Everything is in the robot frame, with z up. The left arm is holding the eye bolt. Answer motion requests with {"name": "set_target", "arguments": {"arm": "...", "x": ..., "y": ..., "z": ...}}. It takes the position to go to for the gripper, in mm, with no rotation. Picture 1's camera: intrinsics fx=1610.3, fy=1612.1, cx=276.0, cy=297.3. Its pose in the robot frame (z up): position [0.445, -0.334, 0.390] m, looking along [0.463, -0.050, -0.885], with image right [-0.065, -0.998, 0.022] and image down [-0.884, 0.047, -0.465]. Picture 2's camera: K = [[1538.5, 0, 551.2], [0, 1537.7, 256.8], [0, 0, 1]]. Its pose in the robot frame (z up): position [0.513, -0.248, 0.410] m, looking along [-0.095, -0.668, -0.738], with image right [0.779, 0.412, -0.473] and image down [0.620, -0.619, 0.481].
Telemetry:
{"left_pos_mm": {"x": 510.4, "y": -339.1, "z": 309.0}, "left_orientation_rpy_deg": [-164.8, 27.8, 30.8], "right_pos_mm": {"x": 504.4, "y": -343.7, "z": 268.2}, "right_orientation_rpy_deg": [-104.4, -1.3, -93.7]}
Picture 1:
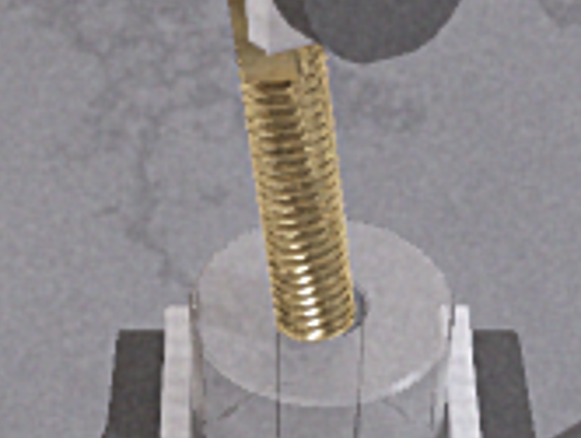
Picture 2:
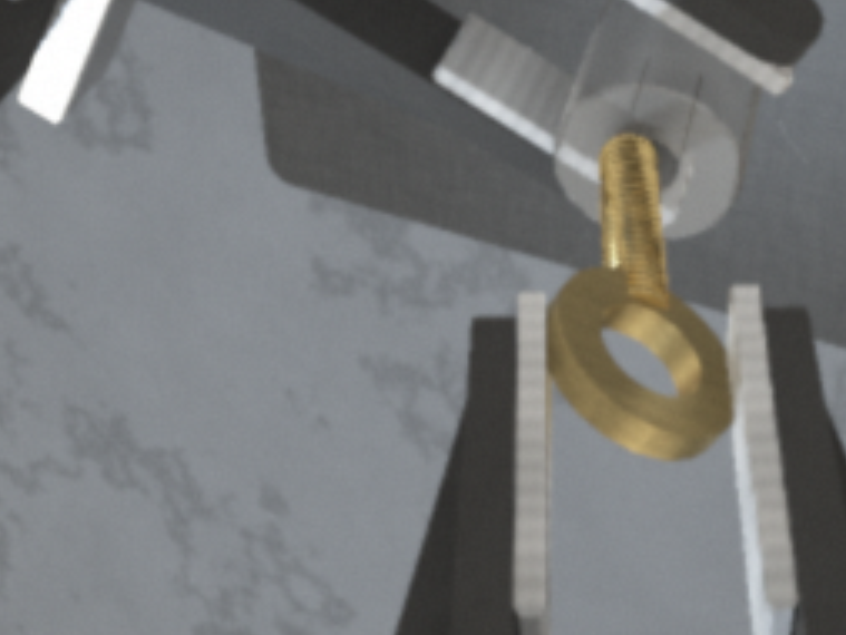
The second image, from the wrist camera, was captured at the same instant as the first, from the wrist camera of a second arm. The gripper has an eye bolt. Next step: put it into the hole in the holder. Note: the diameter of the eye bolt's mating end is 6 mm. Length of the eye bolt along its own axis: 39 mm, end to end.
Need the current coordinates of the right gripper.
{"x": 504.4, "y": -343.7, "z": 268.2}
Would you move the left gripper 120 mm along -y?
{"name": "set_target", "arguments": {"arm": "left", "x": 510.4, "y": -459.1, "z": 309.0}}
